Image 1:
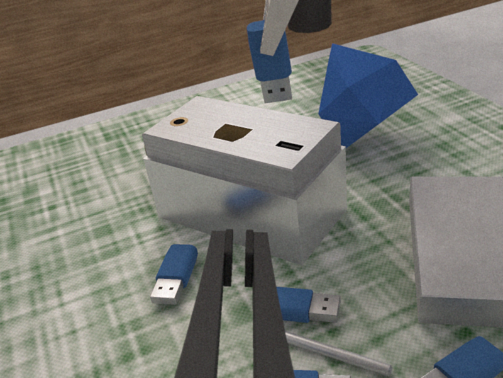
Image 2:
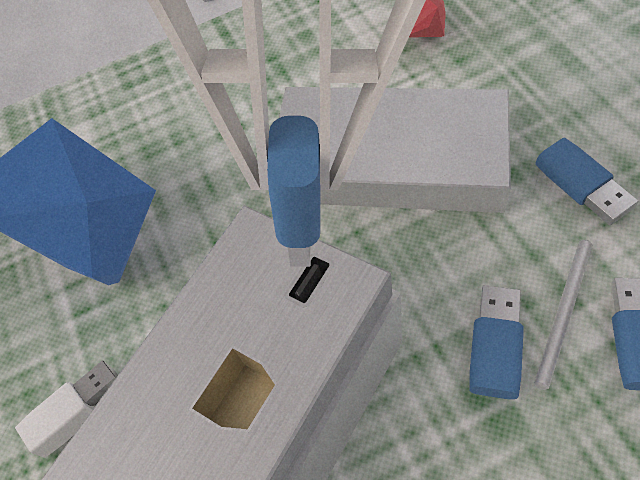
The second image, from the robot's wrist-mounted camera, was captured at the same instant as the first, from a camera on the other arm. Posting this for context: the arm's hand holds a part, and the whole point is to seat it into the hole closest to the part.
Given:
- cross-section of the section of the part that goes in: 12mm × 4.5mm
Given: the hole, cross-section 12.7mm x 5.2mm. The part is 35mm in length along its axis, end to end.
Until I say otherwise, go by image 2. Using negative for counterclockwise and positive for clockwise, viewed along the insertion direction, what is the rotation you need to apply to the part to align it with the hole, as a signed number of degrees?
+31°
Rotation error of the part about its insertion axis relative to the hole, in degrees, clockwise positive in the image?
-31
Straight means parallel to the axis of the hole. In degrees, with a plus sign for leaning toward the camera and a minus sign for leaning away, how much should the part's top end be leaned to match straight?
-6°
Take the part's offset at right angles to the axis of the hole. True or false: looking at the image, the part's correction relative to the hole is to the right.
False
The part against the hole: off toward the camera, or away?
toward the camera
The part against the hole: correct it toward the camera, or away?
away
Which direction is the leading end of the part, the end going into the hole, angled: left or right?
left
